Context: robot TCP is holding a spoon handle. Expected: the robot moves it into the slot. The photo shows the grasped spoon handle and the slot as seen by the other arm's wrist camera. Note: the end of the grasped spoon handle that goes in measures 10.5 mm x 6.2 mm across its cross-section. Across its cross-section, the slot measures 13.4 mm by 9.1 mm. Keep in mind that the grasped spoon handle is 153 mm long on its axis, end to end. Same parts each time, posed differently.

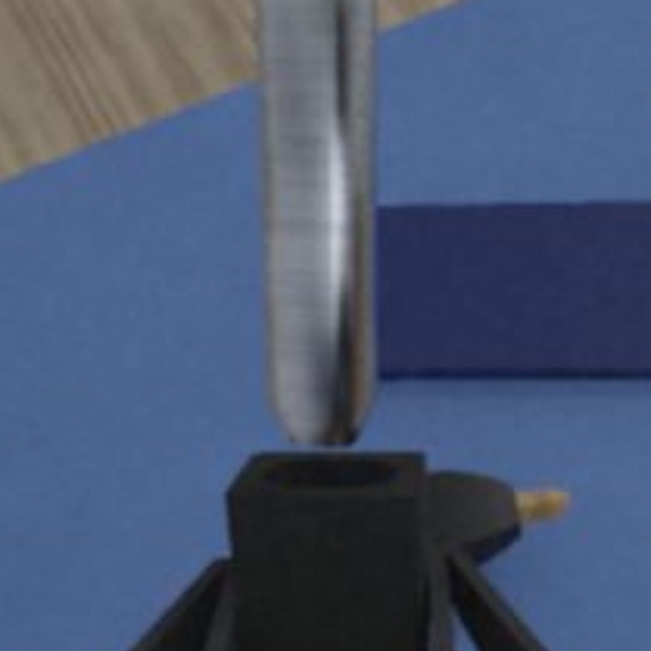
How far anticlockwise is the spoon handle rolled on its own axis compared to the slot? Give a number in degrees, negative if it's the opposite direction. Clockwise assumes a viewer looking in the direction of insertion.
-15.2
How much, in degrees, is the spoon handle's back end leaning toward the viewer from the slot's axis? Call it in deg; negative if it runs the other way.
-2.5
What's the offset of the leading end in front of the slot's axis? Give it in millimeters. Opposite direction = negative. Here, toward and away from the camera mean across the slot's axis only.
3.1

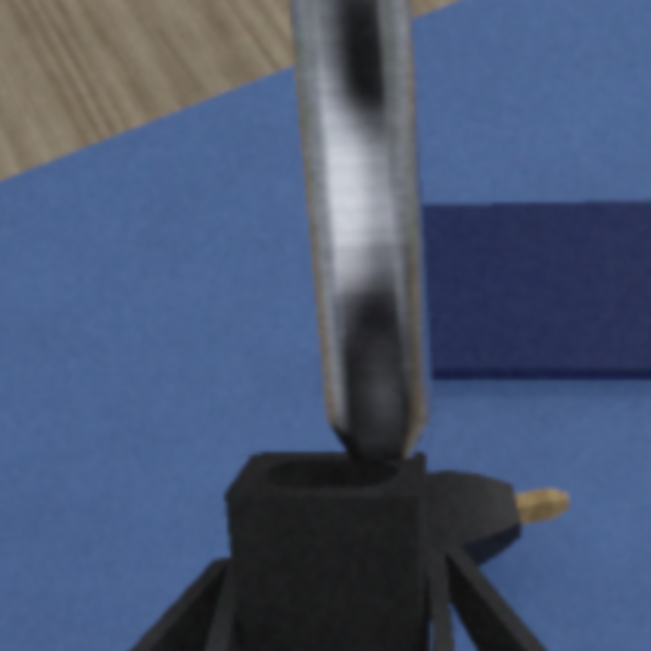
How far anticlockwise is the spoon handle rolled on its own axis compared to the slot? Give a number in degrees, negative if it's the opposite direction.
2.2
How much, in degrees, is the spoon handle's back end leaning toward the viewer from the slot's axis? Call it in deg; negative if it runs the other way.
-1.5
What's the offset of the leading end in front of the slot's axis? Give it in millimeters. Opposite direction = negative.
0.8

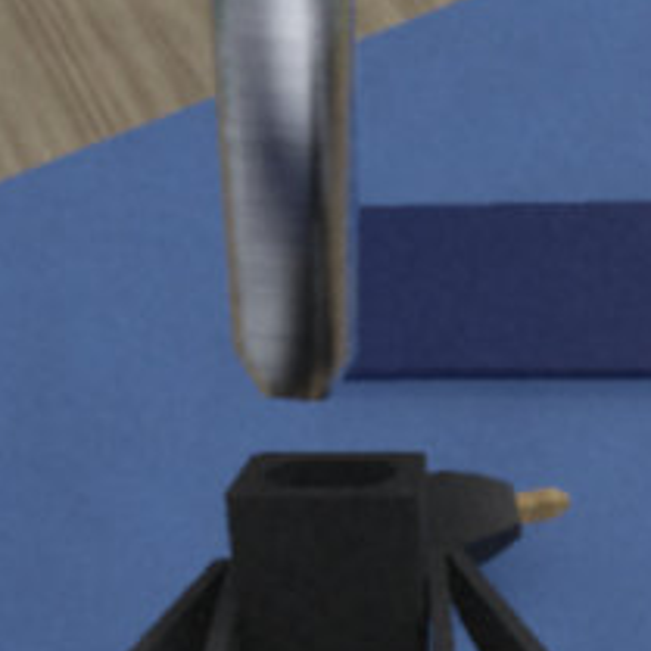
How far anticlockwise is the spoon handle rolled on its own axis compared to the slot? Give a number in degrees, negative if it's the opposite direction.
-9.1
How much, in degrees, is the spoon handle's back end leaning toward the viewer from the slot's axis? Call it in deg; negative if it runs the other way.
6.6
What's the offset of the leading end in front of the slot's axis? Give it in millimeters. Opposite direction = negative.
12.9

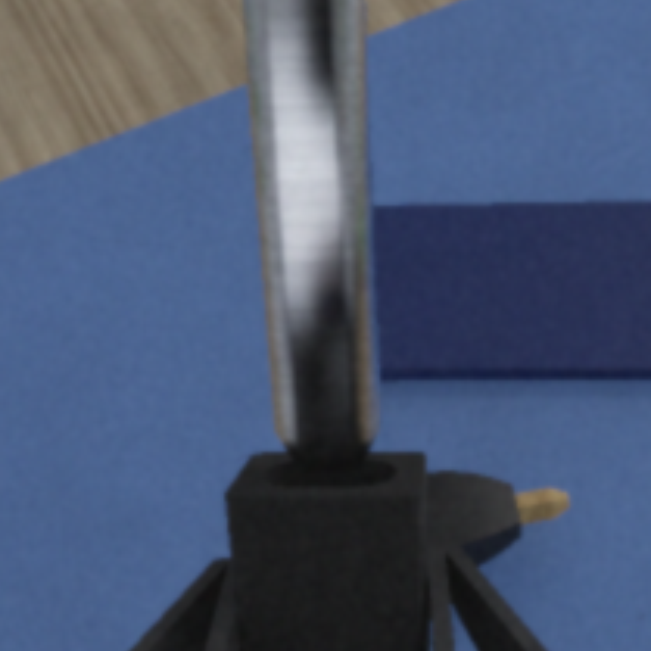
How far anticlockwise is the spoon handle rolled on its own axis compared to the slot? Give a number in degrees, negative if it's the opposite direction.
0.0
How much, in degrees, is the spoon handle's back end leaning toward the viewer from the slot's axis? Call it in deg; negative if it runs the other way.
0.0
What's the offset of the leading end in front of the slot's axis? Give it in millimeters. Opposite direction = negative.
0.0

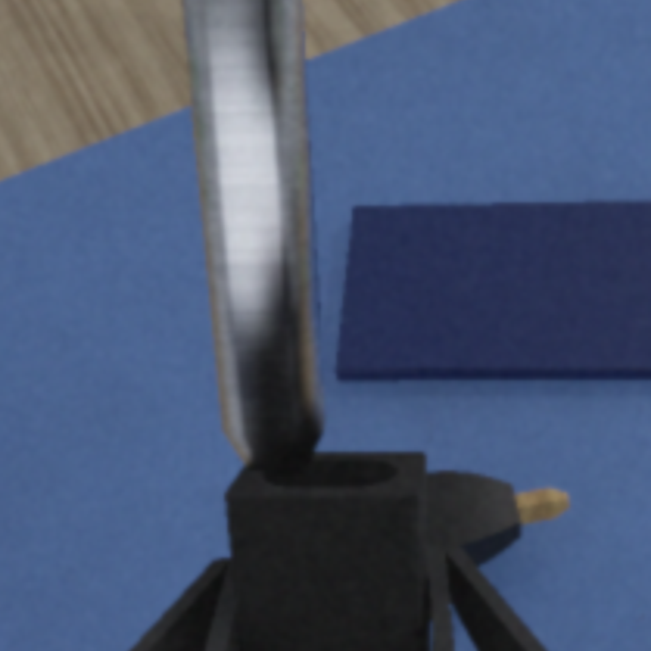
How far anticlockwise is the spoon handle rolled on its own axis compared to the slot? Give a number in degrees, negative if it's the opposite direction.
0.0
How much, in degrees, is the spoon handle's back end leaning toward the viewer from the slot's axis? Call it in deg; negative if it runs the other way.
0.0
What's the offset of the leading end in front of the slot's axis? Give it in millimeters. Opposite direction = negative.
-3.1

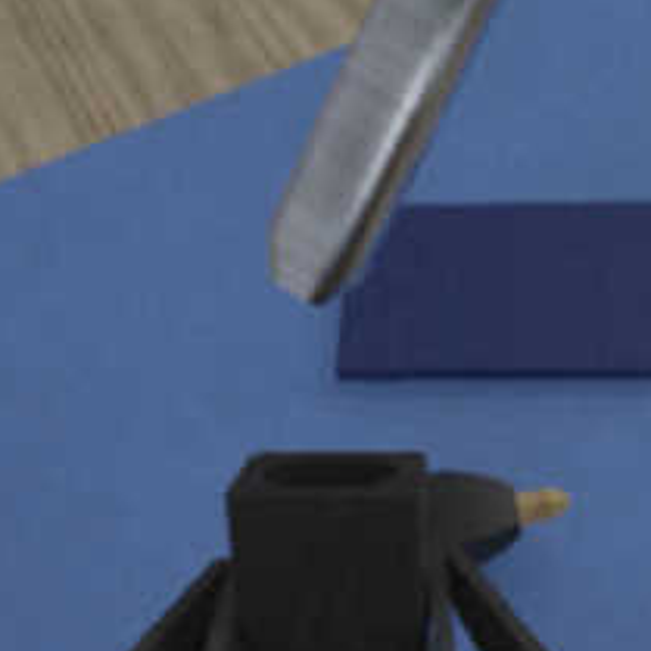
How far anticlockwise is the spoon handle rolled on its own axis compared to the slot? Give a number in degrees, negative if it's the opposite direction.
-17.3
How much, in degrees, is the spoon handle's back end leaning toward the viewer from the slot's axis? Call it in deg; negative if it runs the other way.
6.7
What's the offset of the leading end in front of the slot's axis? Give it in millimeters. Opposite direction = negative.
-5.8

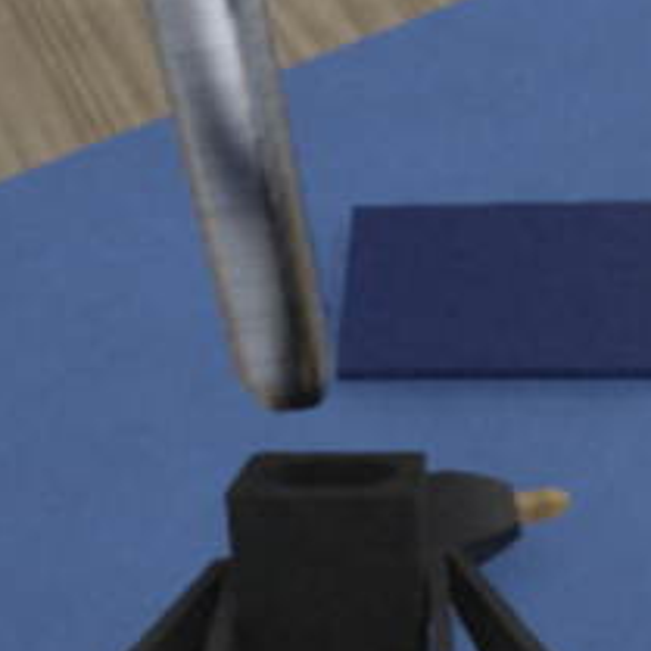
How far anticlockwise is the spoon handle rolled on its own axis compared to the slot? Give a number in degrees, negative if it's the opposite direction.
-9.6
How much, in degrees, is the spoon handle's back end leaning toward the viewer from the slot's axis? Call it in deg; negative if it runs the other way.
5.0
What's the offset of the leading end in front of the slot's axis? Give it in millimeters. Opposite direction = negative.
-4.5

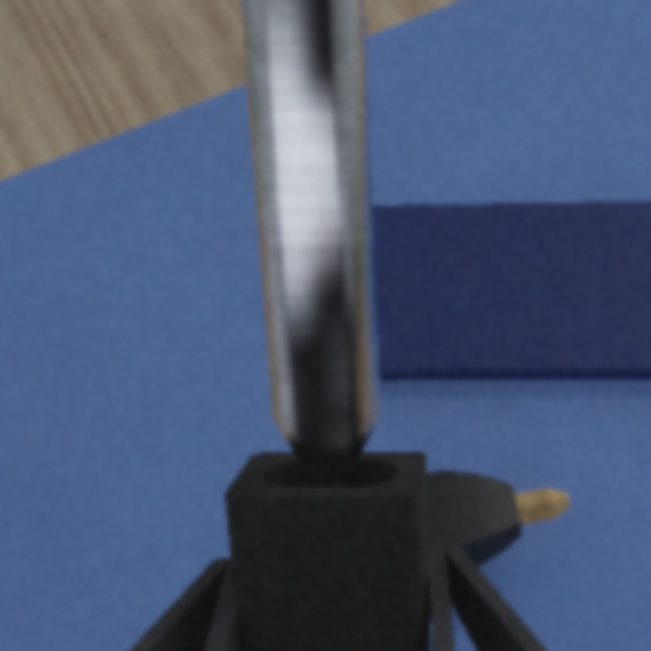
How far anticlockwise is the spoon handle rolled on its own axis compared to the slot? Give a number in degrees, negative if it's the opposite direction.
0.0
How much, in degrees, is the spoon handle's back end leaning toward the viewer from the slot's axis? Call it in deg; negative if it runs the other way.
0.0
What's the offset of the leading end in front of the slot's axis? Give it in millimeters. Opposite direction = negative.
0.3
